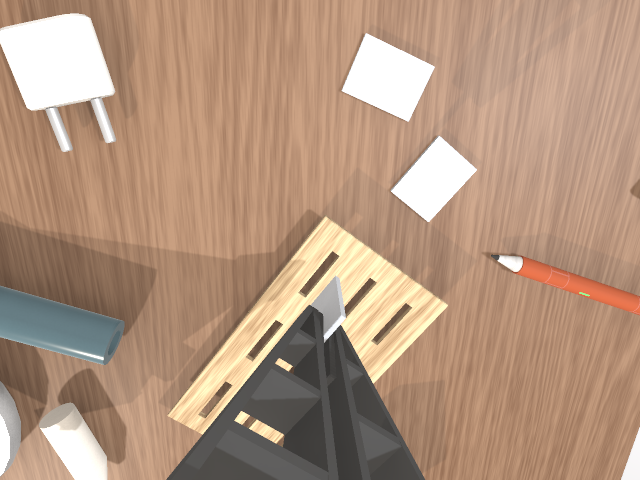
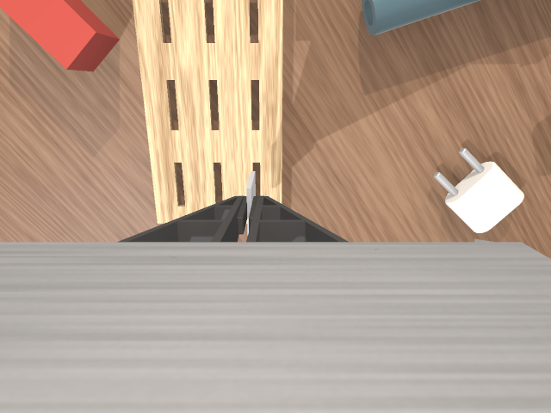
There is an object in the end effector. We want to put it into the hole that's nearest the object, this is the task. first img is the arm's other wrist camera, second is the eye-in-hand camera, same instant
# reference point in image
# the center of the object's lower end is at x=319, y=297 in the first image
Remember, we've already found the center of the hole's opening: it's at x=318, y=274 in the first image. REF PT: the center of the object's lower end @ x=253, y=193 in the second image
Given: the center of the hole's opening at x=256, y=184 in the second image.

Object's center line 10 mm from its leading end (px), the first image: x=320, y=309
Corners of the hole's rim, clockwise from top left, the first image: x=332, y=251, x=339, y=256, x=305, y=297, x=298, y=292
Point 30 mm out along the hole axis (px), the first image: x=320, y=306
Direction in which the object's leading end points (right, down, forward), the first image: [-0.03, -0.34, 0.94]
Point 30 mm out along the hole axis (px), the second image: x=253, y=200
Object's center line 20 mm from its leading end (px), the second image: x=251, y=205
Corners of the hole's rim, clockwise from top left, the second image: x=252, y=162, x=260, y=162, x=260, y=206, x=253, y=206
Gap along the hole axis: 20.4 mm
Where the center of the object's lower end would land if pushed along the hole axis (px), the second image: x=255, y=183
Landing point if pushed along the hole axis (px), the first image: x=318, y=277
